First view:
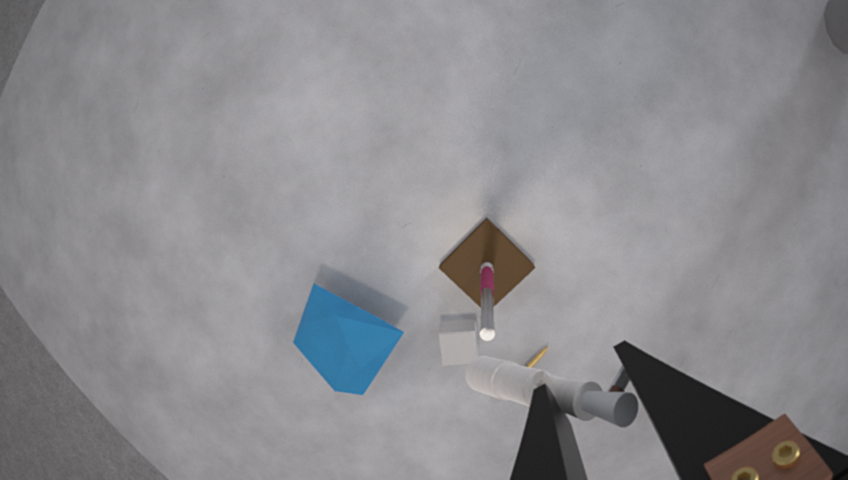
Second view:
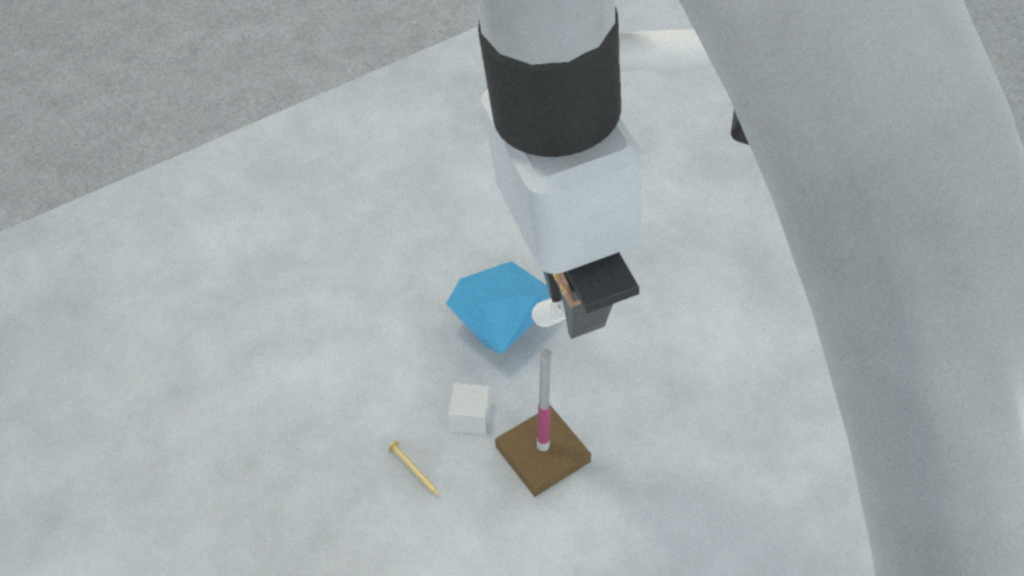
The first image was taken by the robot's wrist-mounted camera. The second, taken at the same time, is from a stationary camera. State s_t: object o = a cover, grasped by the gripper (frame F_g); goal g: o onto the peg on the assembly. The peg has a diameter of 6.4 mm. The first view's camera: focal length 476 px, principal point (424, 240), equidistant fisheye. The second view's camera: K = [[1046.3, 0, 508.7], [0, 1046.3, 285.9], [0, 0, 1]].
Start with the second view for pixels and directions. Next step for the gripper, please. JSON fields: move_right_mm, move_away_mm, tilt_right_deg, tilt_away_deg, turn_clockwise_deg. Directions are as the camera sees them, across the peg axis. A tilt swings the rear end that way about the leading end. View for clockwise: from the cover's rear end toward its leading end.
{"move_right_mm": 1.6, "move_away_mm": -2.5, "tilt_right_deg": -14, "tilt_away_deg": 32, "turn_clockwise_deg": 0}
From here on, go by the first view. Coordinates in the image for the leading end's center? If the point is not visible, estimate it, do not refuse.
(481, 373)
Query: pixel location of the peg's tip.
(487, 334)
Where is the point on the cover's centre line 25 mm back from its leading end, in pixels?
(516, 383)
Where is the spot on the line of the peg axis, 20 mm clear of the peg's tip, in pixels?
(487, 354)
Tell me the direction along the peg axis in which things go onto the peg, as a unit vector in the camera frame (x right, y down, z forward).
[0.12, -0.22, 0.97]
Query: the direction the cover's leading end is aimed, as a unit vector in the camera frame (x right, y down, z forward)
[-0.35, 0.12, 0.93]
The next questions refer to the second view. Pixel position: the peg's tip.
(545, 352)
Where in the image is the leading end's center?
(543, 314)
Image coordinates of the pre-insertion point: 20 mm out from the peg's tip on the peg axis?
(546, 331)
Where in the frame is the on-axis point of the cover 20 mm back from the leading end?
(553, 311)
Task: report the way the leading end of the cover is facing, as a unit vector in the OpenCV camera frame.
[-0.21, 0.12, 0.97]
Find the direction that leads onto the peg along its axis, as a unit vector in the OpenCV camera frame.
[0.01, 0.63, 0.78]
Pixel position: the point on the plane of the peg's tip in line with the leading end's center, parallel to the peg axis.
(543, 349)
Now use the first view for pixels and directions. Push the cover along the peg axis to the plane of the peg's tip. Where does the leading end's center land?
(482, 338)
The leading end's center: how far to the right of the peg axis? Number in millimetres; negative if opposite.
-2.3
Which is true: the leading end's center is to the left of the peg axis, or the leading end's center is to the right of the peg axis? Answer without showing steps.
left
